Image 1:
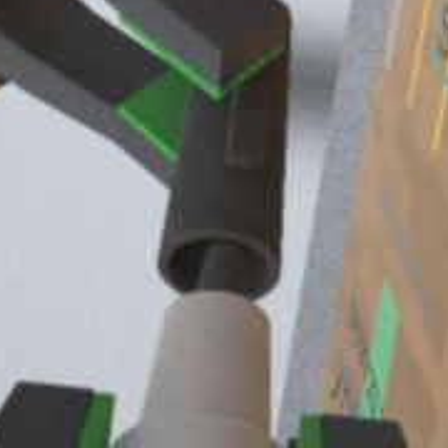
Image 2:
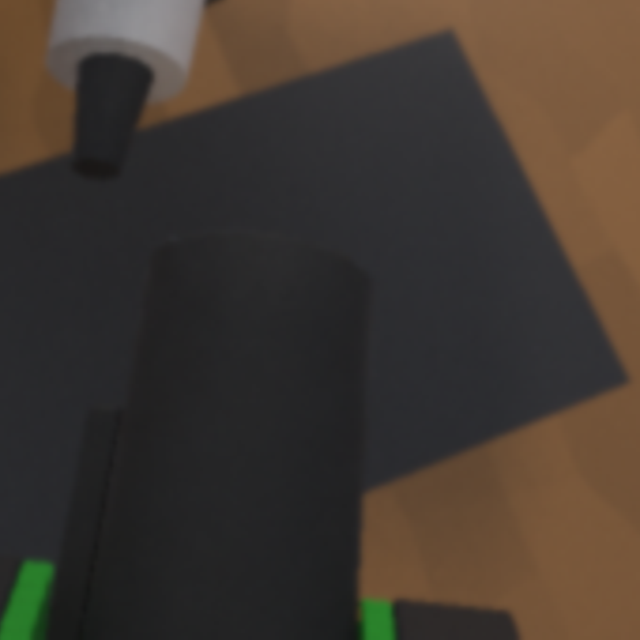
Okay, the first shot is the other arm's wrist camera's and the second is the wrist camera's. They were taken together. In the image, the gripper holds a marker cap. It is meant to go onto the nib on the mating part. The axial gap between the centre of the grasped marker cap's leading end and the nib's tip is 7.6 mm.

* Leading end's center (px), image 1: [218, 270]
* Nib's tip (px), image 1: [224, 252]
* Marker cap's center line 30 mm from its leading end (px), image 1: [236, 115]
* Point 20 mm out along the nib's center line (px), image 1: [238, 133]
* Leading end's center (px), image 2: [261, 273]
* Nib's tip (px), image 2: [95, 169]
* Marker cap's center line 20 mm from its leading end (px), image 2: [229, 557]
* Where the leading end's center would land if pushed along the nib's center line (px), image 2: [270, 185]
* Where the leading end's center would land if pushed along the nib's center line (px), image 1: [212, 320]

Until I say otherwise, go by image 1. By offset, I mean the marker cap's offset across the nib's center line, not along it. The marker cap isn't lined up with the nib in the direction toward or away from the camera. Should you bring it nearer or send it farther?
Nearer

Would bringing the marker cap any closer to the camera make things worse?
No

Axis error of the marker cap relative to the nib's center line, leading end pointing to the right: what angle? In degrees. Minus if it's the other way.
0

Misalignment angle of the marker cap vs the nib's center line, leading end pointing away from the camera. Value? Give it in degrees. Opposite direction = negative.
+1

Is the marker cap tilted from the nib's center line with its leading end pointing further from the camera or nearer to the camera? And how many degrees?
Further, 1 degree

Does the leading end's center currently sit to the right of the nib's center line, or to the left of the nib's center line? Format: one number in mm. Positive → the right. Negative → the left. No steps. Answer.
-0.6
